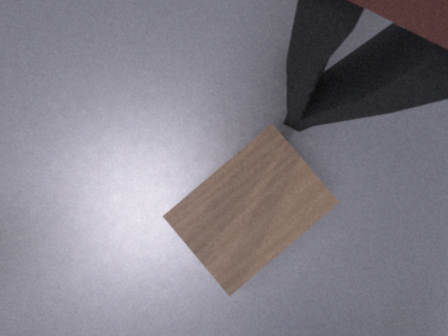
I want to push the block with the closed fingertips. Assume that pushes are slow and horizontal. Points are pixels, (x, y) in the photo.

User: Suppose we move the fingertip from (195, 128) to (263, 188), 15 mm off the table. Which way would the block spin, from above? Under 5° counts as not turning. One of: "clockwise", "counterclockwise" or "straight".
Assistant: clockwise
